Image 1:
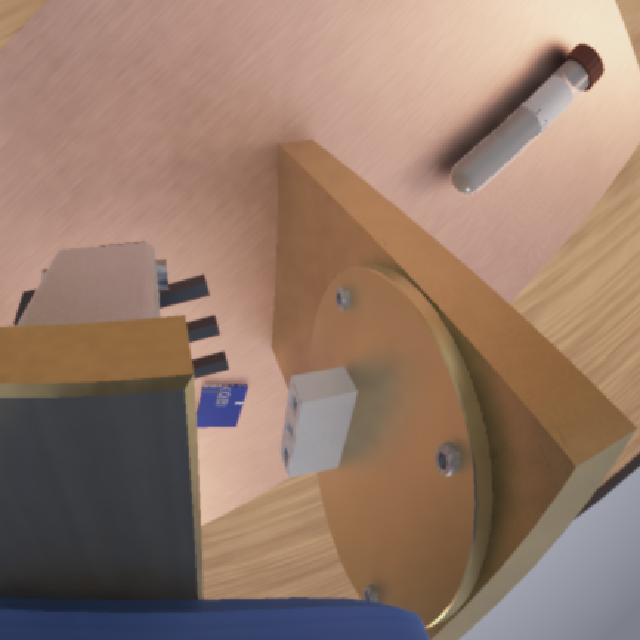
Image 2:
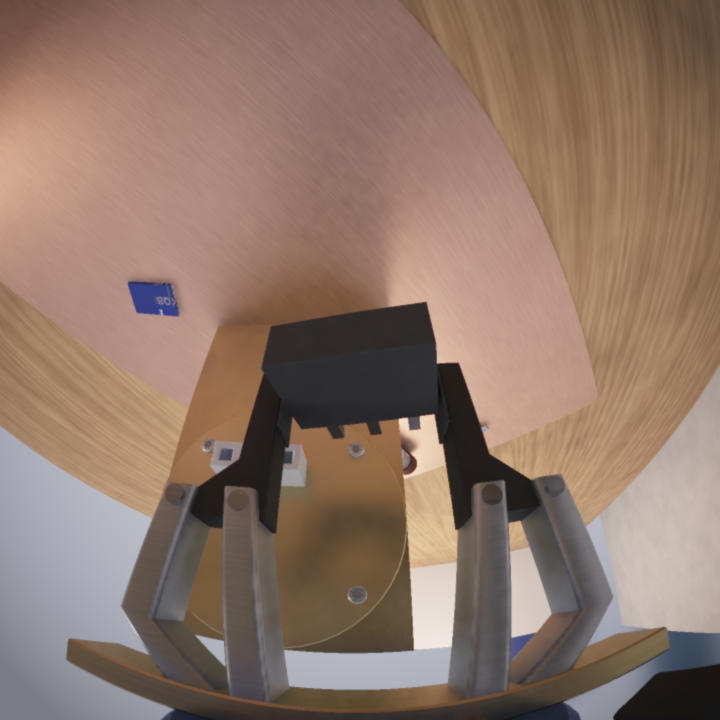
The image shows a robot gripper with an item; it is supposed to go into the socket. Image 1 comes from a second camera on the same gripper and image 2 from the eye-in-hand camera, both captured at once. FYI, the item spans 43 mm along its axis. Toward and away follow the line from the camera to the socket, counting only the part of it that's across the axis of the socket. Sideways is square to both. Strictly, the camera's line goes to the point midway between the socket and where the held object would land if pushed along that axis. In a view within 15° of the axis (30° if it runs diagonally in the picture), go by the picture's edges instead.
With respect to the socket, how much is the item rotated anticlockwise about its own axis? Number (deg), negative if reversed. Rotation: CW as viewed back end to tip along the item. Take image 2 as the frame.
0

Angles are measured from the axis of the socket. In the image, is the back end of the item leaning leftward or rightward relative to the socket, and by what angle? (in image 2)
Leftward, 11°

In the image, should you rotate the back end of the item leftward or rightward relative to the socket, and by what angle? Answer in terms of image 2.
Rightward, 11°

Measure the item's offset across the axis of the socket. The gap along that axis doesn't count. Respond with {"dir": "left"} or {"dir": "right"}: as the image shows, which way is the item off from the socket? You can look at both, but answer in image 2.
{"dir": "right"}

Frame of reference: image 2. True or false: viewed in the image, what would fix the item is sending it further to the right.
False

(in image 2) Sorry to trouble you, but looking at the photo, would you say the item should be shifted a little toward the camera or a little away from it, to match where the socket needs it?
away

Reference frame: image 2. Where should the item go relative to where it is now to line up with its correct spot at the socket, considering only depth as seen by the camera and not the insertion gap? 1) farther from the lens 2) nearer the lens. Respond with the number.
1

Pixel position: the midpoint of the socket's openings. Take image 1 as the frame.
(289,430)

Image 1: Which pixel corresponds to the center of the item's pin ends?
(217,324)

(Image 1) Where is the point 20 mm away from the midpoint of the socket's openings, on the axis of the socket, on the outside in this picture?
(221,440)

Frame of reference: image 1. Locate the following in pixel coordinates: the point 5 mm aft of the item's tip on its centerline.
(197,330)

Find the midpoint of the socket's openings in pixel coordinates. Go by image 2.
(254,455)

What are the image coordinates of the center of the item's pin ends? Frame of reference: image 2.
(376,429)

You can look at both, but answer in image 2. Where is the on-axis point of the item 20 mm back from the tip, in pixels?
(364,393)

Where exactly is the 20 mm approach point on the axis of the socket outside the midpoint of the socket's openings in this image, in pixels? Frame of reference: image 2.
(239,428)

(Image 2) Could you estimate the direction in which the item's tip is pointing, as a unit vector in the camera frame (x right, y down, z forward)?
[0.19, 0.64, 0.74]

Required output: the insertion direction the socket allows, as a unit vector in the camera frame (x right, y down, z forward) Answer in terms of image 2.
[0.00, 0.67, 0.74]

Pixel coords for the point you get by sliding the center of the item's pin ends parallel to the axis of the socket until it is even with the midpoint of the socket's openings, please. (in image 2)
(373,459)

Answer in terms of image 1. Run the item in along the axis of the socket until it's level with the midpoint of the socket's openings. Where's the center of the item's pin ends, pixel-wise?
(304,312)

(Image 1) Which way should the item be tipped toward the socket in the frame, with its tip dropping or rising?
dropping

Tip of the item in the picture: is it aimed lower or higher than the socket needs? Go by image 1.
higher
